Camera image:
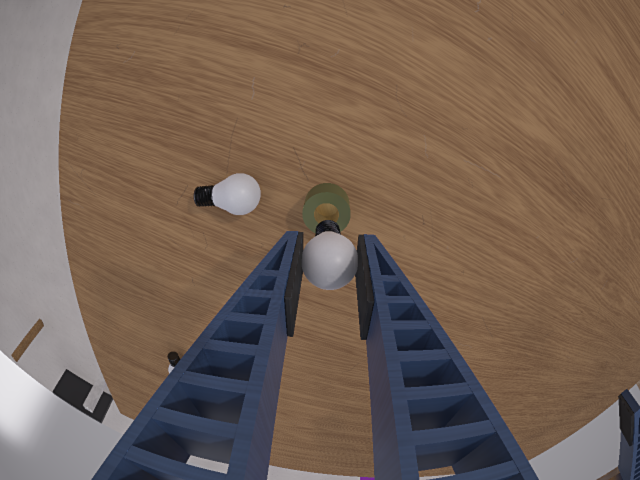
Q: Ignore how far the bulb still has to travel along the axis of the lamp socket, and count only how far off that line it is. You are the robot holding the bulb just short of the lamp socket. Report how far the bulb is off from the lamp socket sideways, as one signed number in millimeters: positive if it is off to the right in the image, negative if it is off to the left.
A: +1.0 mm
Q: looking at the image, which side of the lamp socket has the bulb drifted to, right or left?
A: right
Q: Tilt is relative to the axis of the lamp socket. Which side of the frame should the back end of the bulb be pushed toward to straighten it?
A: Left
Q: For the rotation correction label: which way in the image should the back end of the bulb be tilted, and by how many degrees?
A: Left, 3°
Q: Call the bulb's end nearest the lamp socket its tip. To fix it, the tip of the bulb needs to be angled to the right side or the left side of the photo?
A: It needs to be angled to the right side.
